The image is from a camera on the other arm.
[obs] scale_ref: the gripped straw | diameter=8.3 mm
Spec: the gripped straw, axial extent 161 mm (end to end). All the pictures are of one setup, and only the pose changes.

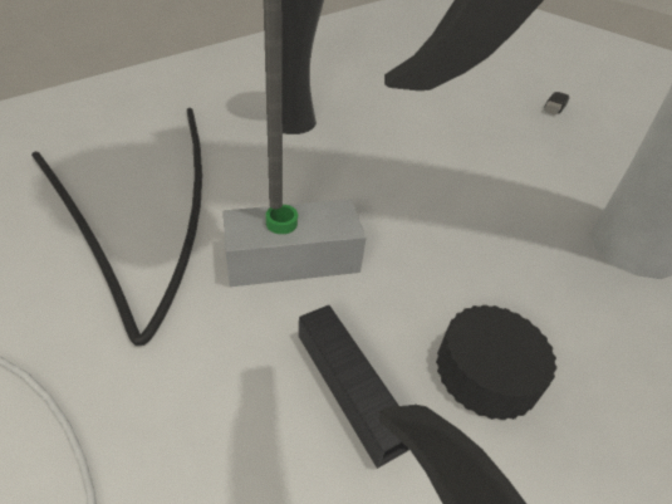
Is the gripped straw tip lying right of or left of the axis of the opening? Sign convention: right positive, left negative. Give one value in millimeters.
-3.6

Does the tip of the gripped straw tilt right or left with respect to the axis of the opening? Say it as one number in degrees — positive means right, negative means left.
0

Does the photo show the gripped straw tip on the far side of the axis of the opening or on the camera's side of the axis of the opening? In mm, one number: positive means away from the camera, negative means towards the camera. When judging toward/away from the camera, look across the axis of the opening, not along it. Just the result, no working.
4.6

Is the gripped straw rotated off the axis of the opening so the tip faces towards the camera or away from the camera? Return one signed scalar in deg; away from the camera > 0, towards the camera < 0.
-1

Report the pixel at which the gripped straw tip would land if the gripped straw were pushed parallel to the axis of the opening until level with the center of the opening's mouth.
(276, 209)

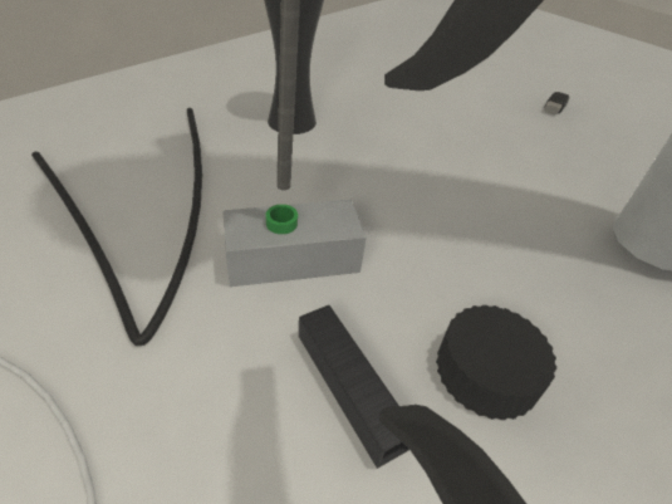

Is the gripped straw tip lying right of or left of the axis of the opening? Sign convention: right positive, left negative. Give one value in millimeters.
1.1

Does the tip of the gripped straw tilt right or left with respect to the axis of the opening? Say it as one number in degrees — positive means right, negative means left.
-2

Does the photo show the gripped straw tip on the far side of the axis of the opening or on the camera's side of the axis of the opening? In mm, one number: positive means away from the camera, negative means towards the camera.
3.0

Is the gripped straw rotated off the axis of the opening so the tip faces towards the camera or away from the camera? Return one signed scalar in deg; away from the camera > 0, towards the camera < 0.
2

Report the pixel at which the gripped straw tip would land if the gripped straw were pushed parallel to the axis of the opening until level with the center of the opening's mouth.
(283, 211)

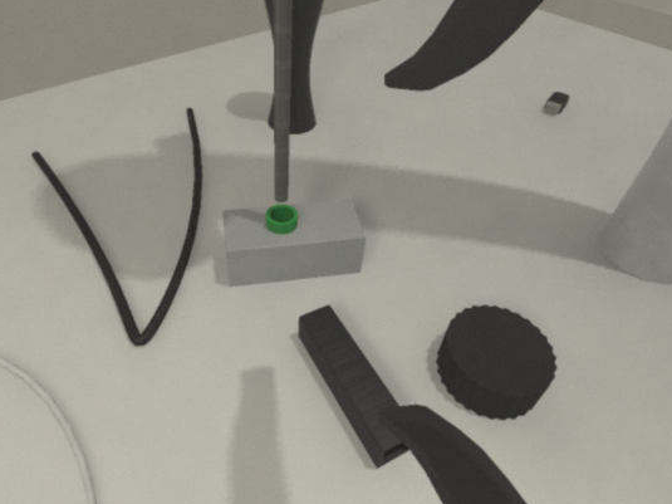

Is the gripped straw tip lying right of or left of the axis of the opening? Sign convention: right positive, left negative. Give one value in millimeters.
-0.3

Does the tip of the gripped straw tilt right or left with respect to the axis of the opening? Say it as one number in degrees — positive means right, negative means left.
0

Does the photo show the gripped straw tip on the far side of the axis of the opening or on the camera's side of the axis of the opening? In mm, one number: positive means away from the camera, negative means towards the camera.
-0.2

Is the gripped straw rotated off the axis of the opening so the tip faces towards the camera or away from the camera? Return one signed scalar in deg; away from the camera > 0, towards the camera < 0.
0

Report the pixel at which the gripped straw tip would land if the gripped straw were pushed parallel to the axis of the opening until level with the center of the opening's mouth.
(281, 214)
